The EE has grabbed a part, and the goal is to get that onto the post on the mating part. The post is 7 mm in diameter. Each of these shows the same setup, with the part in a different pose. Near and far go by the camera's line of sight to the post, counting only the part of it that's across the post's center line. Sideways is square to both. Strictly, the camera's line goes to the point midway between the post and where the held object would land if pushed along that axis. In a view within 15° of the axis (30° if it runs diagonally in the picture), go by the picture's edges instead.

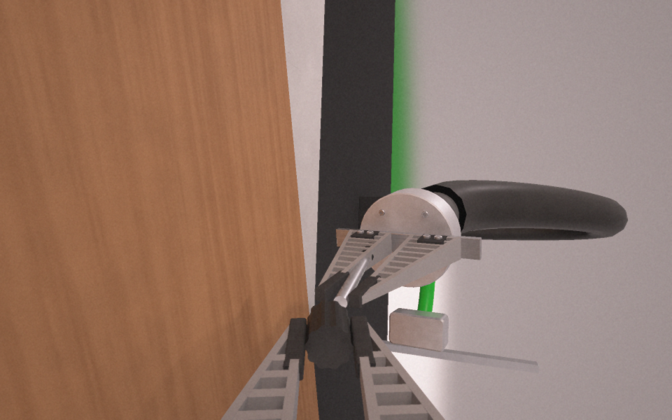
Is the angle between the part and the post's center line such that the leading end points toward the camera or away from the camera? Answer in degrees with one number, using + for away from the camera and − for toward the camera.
+9
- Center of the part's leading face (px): (328, 319)
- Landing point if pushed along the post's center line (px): (340, 298)

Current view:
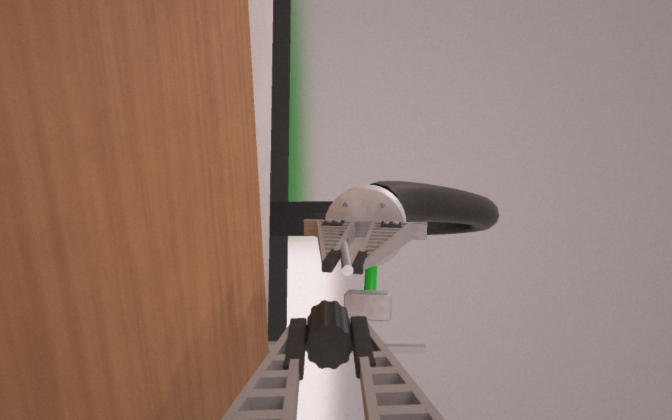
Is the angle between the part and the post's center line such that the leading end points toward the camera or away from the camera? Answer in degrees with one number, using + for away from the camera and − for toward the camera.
0
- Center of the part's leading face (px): (328, 319)
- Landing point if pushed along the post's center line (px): (327, 268)

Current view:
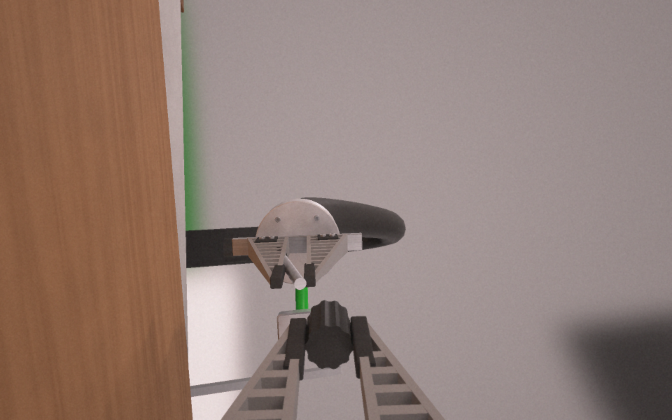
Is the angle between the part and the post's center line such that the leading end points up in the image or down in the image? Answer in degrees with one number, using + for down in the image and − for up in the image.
-4
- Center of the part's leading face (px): (328, 319)
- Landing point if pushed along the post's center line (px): (302, 283)

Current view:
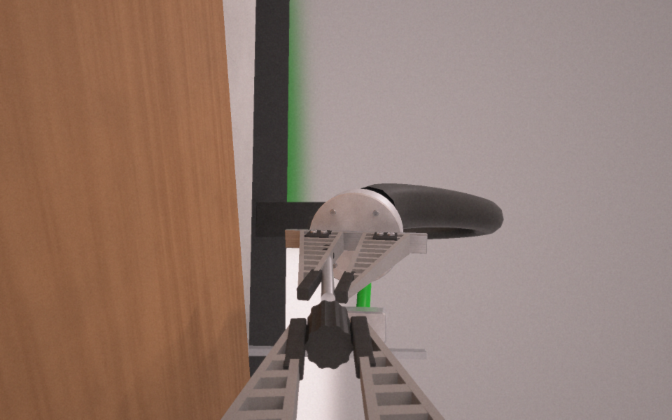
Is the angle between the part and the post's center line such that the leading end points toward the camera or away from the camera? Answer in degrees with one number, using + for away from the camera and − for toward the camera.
0
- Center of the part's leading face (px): (328, 319)
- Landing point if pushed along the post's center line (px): (328, 299)

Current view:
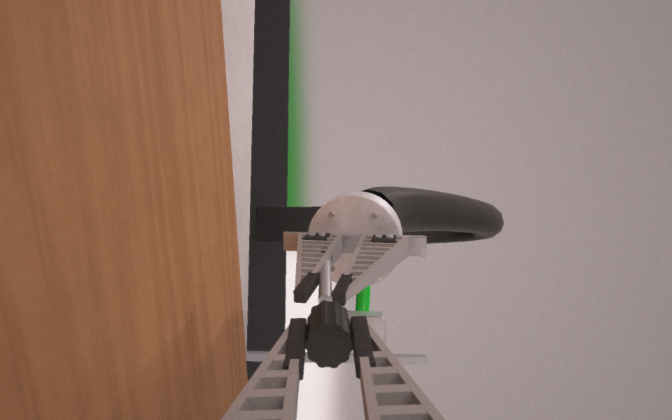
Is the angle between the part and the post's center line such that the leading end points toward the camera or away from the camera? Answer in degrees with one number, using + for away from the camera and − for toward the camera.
+1
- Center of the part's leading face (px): (328, 319)
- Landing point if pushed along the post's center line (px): (328, 302)

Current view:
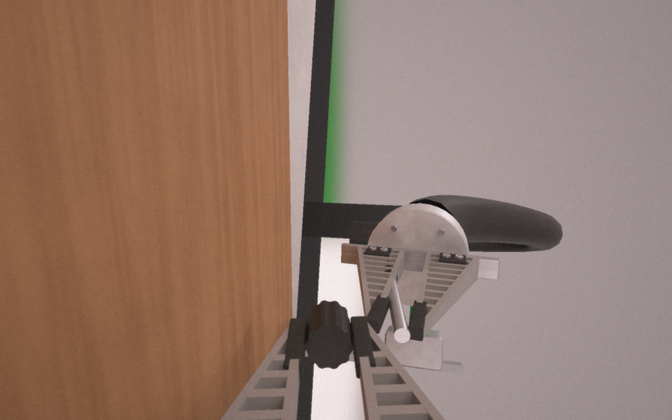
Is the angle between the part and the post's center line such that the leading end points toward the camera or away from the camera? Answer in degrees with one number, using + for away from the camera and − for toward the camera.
0
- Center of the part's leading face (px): (328, 319)
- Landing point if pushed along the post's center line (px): (329, 316)

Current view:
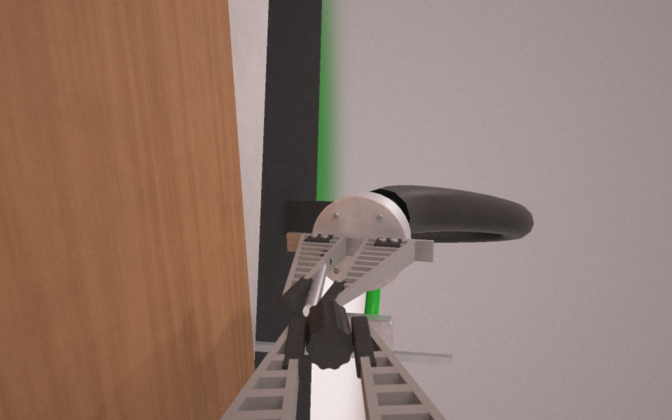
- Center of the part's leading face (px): (326, 319)
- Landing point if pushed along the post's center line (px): (328, 309)

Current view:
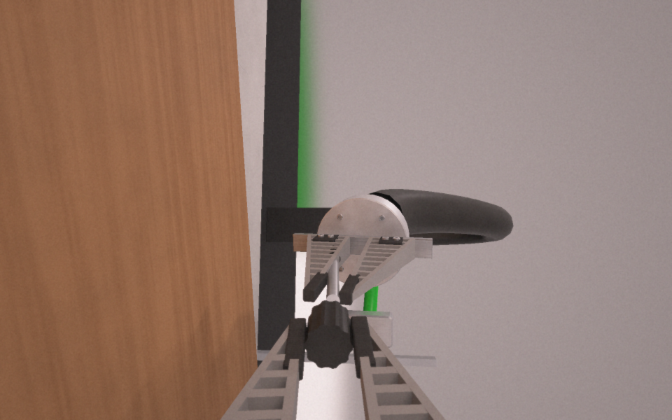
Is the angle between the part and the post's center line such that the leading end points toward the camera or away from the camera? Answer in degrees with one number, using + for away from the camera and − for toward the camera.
0
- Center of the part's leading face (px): (329, 319)
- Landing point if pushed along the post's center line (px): (330, 295)
